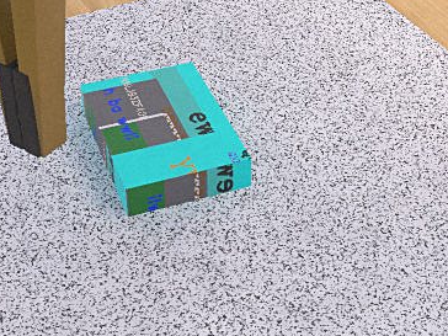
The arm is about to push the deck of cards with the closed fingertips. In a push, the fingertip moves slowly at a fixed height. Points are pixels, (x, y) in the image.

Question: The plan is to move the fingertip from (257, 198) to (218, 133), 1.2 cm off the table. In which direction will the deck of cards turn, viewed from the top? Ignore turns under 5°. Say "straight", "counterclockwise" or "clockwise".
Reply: counterclockwise
